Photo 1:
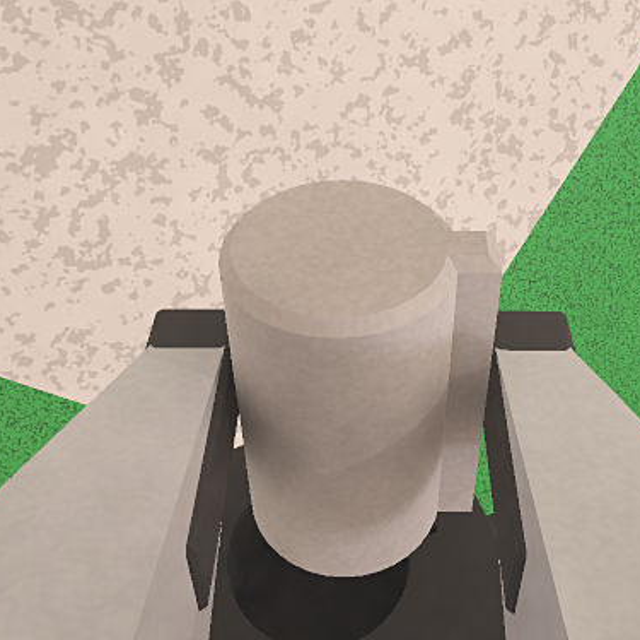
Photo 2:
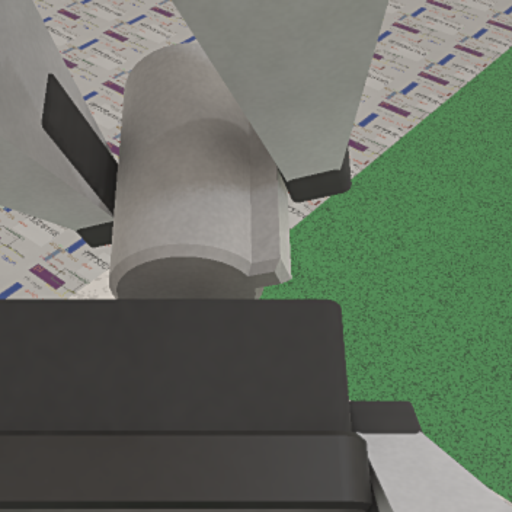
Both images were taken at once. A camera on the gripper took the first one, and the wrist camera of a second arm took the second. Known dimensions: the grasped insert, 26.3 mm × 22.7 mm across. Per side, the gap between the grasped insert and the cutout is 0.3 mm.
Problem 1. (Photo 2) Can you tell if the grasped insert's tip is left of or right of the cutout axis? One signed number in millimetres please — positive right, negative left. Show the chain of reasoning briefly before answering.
Tip at (185, 294), cutout at (155, 348)
Gap along the axis ≈ 8.8 mm
Pushed straight in, it lands at (186, 352)
Its miss has a component of 31.0 px right
Scale that way ≈ 7.11 px/mm
Offset = 31.0 / 7.11 = 4.4 mm
Final answer: +4.4

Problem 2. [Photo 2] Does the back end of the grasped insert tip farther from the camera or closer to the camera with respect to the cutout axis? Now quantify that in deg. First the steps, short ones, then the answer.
Tip at (185, 294)
30 mm back along its center line: (190, 135)
If it were straight, that would be at (184, 119)
The difference has a component of 14.4 px farther from the camera
At about 3.75 px/mm, that's 14.4 / 3.75 = 3.8 mm
Its back end leans asin(3.8 / 30) = 7° that way, so its tip points closer to the camera
Final answer: 7° farther

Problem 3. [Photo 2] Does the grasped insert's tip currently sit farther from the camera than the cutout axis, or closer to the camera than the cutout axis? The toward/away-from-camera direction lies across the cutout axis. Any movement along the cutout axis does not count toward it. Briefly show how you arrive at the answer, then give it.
Photo 2: tip at (185, 294), cutout at (155, 348)
Photo 1: tip at (345, 495), cutout at (319, 552)
Let g be the gap along the axis, d the offset away from photo 2's camera, and s the offset to the right in photo 2
s ≈ 4.4 mm
In photo 2 it looks 7.9 mm out along the axis: 0.95 g - 0.32 d + 0.01 s = 7.9
In photo 1 it looks 6.3 mm out along the axis: 0.4 g + 0.87 d + 0.27 s = 6.3
Solving: g = 8.9 mm, d = 1.8 mm
Final answer: farther

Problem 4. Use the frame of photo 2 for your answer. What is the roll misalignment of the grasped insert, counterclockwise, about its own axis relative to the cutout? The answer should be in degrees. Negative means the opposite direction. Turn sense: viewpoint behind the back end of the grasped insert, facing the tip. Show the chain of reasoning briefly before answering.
Across its tip, its midline runs from (112, 307) to (265, 280)
Matched to the cutout, that would run from (104, 291) to (267, 297)
So it's rolled about 24° clockwise
Final answer: -24
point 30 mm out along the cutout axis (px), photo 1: (311, 425)
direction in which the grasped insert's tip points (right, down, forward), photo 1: [0.00, 0.79, 0.61]
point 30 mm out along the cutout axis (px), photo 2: (156, 161)
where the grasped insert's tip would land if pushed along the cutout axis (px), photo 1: (345, 527)

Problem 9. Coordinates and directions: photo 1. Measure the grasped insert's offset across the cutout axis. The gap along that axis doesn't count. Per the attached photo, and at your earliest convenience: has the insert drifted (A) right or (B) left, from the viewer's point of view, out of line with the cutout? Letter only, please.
A

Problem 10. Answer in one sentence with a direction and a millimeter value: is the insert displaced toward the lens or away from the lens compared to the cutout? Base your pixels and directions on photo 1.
It is displaced 3.1 mm away from the lens.

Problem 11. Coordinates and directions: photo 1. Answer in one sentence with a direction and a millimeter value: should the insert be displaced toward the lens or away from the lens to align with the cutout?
It should be displaced 3.1 mm toward the lens.
